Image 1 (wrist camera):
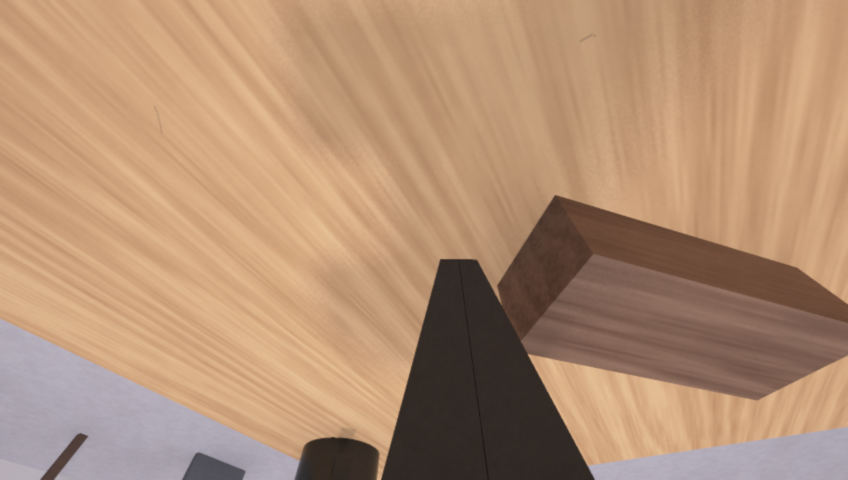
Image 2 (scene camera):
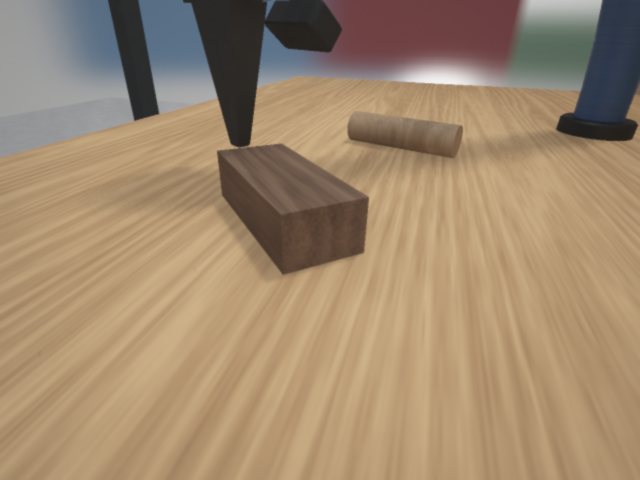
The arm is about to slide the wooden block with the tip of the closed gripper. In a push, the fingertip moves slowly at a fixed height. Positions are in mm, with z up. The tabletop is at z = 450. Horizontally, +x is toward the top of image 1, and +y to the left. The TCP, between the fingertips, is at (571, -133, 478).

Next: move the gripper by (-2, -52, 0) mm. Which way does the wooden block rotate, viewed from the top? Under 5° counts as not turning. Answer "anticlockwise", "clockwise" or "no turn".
clockwise
